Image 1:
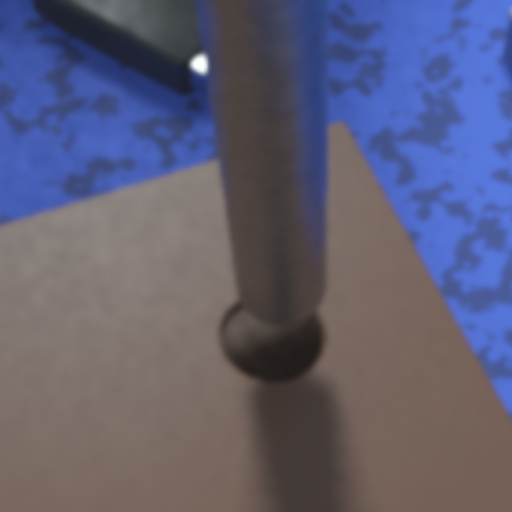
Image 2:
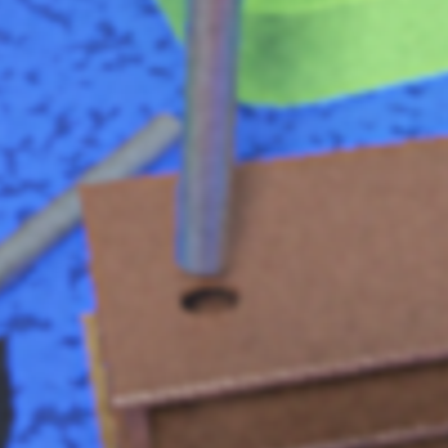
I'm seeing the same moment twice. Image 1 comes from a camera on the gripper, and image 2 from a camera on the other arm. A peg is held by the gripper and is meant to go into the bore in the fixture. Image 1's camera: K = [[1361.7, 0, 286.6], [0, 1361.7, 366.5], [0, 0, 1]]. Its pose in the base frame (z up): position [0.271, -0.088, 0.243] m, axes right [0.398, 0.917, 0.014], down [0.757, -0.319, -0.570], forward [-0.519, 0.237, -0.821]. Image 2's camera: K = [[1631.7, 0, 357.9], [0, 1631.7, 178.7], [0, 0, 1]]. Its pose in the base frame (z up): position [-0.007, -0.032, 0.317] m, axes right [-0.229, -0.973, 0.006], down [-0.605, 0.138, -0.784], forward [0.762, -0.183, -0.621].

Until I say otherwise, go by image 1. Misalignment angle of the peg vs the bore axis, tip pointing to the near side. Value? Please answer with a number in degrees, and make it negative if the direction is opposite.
-9

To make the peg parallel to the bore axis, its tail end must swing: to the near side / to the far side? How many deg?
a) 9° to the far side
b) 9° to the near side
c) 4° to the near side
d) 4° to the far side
a

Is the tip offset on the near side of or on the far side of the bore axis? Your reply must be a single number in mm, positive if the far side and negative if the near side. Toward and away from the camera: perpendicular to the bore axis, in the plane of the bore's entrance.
1.1

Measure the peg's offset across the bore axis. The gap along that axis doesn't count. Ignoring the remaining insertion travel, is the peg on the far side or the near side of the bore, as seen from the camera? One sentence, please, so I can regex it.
It is on the far side.
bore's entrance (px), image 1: (273, 335)
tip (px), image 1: (281, 284)
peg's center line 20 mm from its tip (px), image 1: (274, 183)
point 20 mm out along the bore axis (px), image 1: (283, 221)
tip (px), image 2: (201, 259)
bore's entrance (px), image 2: (209, 296)
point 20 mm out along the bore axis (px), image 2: (200, 196)
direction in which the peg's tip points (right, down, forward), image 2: [-0.08, 0.90, 0.43]
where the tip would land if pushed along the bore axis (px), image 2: (205, 299)
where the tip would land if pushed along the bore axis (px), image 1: (277, 327)
